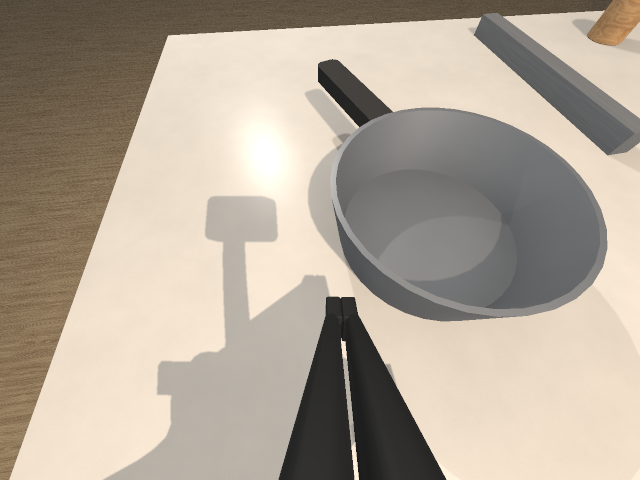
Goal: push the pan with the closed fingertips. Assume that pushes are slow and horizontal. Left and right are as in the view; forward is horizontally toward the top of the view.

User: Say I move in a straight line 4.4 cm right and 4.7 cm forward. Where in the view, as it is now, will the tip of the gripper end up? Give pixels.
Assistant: [408, 232]

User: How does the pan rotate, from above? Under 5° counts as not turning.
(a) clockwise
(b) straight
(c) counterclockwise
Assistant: b
